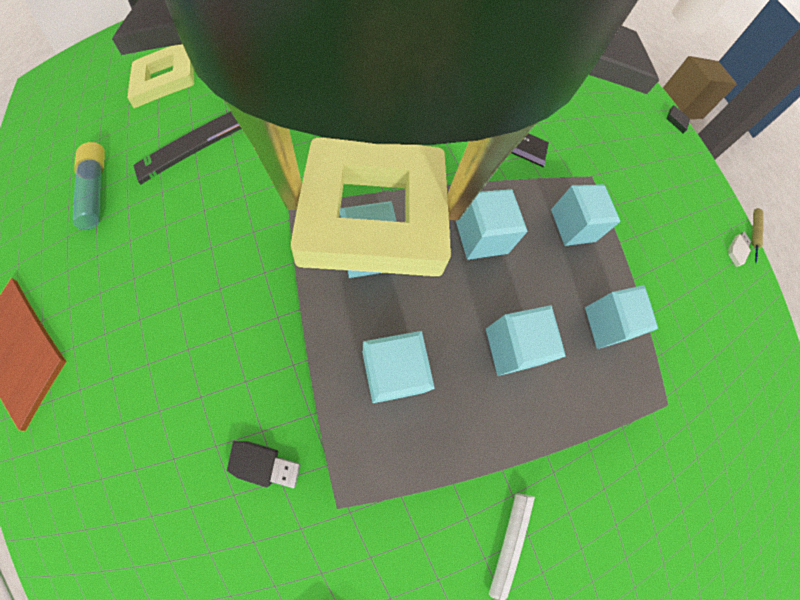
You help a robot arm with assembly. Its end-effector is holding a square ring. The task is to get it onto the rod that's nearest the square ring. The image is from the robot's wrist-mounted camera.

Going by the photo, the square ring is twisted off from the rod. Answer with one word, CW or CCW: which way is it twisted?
CW
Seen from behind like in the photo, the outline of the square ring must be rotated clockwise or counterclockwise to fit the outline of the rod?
counterclockwise
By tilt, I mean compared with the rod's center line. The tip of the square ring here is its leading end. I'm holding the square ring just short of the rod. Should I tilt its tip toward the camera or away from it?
Away from the camera.
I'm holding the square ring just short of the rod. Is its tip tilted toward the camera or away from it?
Toward the camera.
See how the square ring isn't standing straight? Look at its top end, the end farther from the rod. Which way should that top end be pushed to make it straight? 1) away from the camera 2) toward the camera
2
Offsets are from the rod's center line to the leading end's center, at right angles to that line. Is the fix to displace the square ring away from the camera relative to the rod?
Yes
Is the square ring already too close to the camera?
Yes
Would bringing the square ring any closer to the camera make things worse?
Yes
